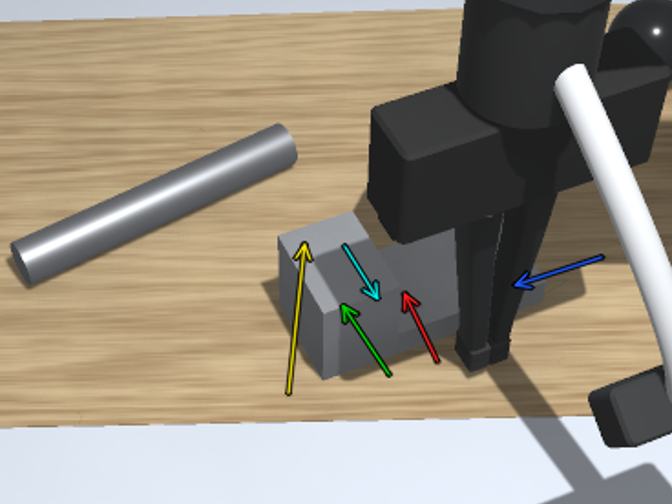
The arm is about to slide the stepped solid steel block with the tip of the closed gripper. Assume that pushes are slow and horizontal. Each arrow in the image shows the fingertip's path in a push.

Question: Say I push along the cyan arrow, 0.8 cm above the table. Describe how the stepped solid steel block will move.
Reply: It slides along with almost no turn.
